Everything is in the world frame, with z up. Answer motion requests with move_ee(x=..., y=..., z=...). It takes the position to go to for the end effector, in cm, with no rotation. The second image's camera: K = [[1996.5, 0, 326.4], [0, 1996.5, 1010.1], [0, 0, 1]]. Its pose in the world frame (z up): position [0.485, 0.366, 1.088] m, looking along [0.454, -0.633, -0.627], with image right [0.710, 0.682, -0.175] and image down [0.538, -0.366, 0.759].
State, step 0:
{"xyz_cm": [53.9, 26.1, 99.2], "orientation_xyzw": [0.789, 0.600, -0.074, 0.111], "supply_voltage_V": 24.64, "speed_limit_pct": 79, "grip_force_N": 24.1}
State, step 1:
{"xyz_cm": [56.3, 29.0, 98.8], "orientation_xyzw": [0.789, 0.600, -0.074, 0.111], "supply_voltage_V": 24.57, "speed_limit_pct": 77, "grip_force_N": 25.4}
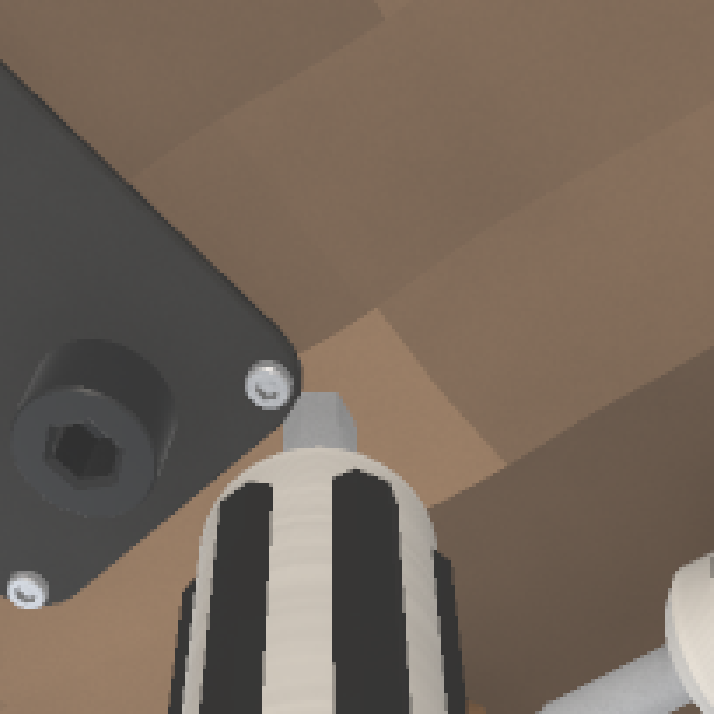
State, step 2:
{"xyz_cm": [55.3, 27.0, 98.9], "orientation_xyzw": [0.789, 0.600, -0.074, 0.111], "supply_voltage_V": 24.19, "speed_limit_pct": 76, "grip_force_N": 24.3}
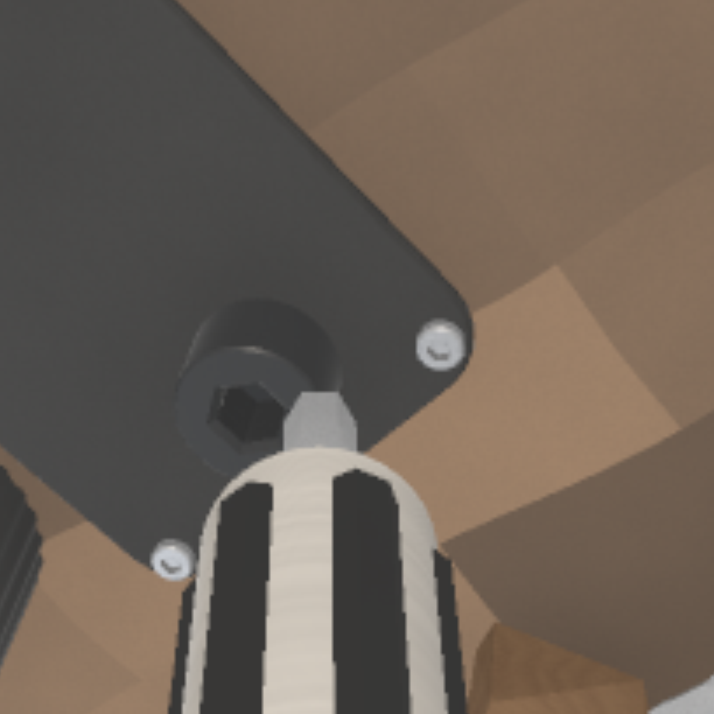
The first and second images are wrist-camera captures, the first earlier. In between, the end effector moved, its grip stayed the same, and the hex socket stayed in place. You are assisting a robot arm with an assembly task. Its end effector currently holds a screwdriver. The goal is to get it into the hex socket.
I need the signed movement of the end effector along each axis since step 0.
[1.4, 0.9, -0.3]
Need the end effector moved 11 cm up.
move_ee(x=55.3, y=27.0, z=109.9)
